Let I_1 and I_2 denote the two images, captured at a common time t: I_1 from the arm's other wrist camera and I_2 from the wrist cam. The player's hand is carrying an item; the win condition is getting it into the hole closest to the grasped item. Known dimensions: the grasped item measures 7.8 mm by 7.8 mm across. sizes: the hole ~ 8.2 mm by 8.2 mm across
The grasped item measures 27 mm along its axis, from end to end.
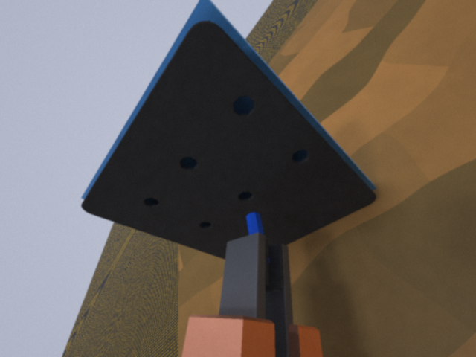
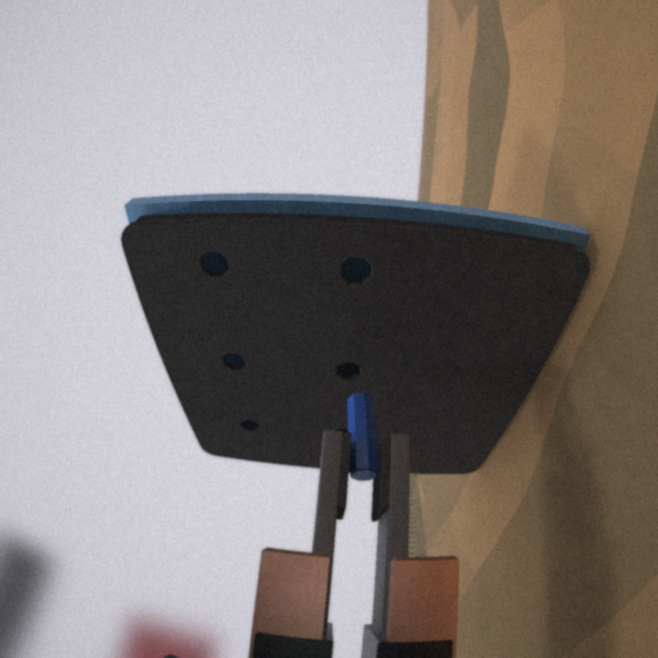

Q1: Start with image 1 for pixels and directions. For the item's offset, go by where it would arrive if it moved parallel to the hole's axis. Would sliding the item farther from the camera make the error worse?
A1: Yes

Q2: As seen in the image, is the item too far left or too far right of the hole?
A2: Too far right
